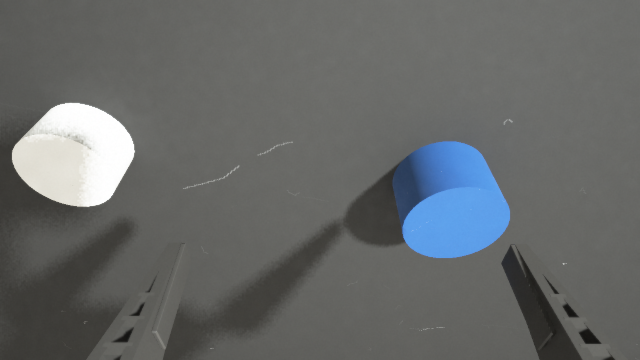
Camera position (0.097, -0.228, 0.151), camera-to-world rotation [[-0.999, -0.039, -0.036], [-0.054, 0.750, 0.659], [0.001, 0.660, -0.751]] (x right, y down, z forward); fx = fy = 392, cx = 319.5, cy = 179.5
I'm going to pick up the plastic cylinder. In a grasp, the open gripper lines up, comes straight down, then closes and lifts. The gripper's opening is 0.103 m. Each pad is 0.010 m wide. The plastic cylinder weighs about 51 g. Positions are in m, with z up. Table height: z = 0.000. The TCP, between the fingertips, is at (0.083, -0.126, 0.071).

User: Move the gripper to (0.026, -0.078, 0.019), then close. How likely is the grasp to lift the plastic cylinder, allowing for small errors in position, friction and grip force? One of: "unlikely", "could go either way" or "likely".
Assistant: could go either way

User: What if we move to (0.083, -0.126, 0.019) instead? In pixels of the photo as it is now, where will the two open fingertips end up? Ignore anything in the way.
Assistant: (219, 154) and (461, 156)

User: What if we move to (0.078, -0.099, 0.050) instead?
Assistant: (223, 253) and (472, 254)
